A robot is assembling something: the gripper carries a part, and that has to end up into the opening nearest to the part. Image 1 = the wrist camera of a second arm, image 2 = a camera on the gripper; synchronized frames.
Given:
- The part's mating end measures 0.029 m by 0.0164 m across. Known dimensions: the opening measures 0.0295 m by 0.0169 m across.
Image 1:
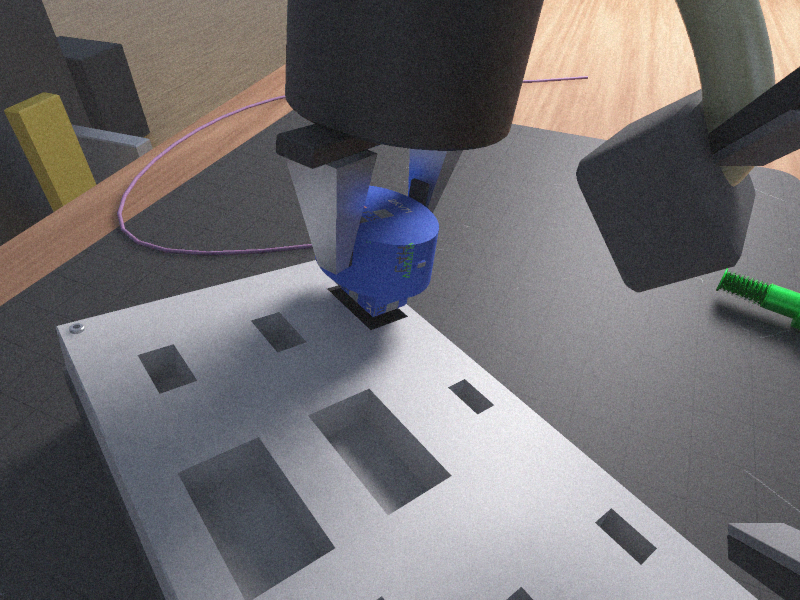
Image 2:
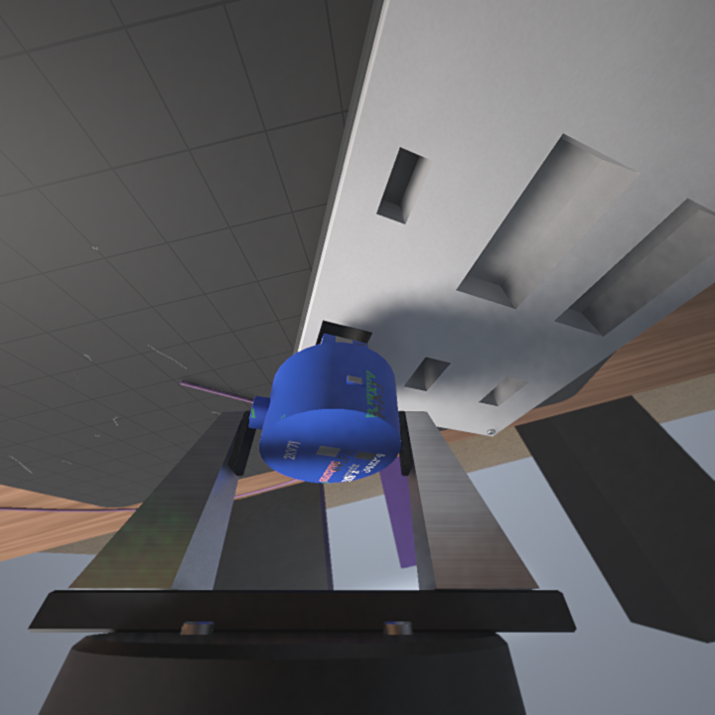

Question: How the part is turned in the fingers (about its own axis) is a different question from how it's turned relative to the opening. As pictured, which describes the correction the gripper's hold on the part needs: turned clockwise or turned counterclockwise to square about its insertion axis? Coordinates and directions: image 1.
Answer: It needs to be turned counterclockwise.
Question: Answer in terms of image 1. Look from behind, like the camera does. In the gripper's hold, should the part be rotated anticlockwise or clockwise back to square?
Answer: It should be rotated anticlockwise by 18 degrees.
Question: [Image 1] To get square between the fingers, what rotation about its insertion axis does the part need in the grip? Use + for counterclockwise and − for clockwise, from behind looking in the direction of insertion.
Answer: 18°
